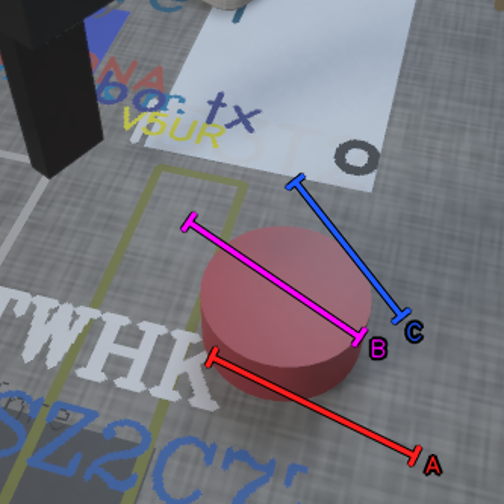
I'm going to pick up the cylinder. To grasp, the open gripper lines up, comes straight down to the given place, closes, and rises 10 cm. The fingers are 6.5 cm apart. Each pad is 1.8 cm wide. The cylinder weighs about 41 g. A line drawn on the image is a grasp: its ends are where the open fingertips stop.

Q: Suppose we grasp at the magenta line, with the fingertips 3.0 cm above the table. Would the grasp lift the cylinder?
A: No.
